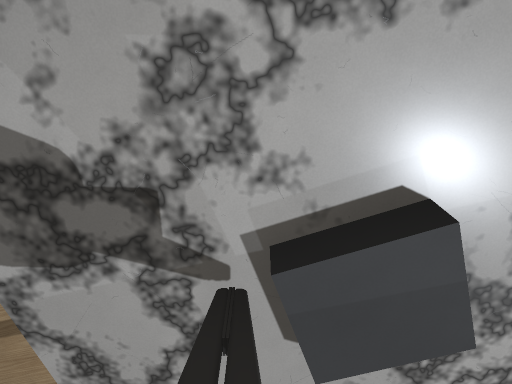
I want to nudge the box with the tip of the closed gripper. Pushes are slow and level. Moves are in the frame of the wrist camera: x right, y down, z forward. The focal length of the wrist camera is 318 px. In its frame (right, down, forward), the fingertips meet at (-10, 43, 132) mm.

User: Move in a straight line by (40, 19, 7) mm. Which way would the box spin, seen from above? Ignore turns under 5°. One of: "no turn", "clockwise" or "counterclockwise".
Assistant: counterclockwise

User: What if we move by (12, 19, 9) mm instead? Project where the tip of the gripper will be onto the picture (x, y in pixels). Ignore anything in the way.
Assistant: (260, 330)

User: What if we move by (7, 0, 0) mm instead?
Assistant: (249, 296)

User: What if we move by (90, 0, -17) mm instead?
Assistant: (477, 310)

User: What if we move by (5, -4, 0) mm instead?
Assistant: (243, 284)

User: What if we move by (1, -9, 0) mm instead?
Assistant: (234, 272)
